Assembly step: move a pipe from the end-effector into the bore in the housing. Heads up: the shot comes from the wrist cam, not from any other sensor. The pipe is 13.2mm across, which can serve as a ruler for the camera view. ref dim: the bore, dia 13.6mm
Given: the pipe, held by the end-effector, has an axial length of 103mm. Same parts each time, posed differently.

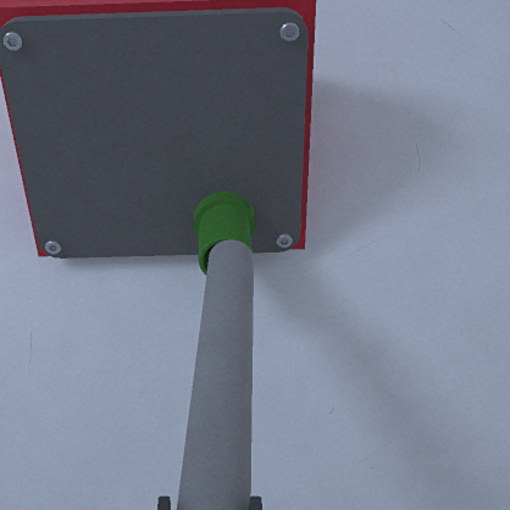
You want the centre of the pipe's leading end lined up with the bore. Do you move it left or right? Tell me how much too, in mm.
2 mm left
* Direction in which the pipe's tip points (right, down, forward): [0.06, -0.47, 0.88]
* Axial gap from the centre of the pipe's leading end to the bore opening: 5 mm

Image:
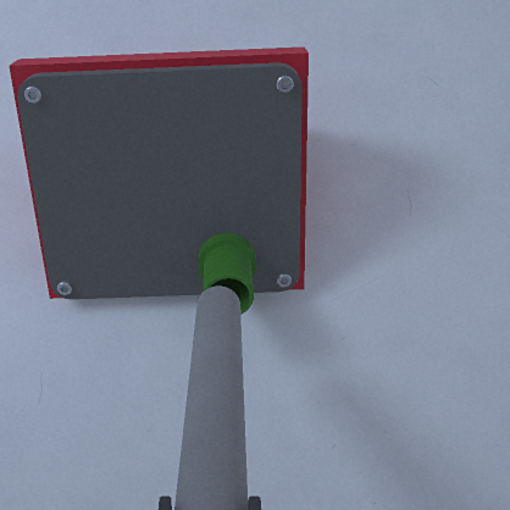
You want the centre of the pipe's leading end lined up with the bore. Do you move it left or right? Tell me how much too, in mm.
3 mm right
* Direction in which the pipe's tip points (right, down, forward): [0.02, -0.30, 0.95]
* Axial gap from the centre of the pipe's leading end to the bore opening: 10 mm

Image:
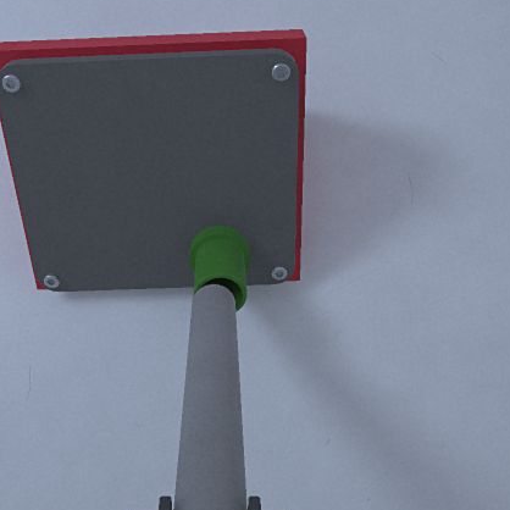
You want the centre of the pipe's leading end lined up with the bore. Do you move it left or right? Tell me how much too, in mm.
2 mm right
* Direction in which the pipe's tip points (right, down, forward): [0.01, -0.30, 0.95]
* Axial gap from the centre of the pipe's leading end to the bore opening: 3 mm

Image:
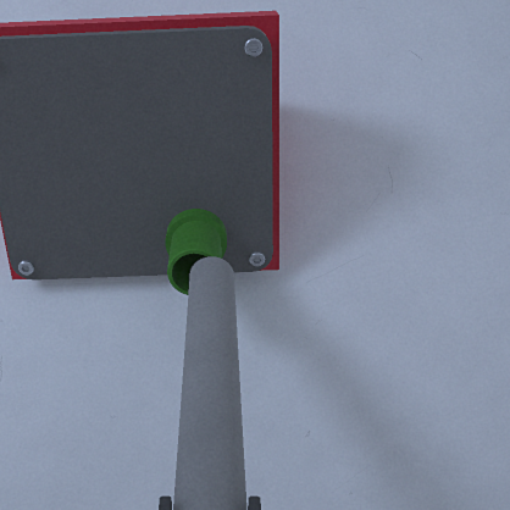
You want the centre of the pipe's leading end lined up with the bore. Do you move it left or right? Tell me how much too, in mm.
5 mm left
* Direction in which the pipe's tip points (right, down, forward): [0.00, -0.41, 0.91]
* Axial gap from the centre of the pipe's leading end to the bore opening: 2 mm
